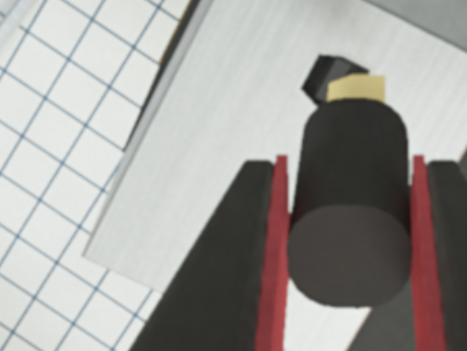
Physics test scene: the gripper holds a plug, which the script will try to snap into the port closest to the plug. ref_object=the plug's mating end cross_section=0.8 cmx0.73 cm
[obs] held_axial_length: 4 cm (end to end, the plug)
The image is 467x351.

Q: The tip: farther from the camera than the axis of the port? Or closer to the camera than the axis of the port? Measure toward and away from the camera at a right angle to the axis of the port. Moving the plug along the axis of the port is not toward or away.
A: closer
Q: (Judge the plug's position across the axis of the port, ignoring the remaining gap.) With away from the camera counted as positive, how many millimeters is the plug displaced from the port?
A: -1.0 mm
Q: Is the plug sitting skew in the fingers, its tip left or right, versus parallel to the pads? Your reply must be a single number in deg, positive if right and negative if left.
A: 2
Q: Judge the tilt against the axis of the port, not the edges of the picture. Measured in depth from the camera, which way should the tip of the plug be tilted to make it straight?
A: Away from the camera
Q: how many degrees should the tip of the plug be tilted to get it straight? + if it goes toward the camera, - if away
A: -3°
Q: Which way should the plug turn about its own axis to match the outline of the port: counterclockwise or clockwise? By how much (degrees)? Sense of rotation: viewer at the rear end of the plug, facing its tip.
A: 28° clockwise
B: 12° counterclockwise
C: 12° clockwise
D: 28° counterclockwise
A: A
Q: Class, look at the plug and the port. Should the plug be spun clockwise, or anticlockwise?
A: clockwise
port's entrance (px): (333, 83)
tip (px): (357, 102)
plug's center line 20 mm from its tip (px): (353, 170)
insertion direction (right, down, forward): [0.00, -0.33, 0.94]
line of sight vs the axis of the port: 19°
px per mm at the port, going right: 7.2
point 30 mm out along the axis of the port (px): (330, 166)
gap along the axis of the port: 10.6 mm
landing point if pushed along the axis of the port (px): (357, 76)
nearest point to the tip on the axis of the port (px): (332, 109)
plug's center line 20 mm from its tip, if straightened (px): (358, 161)
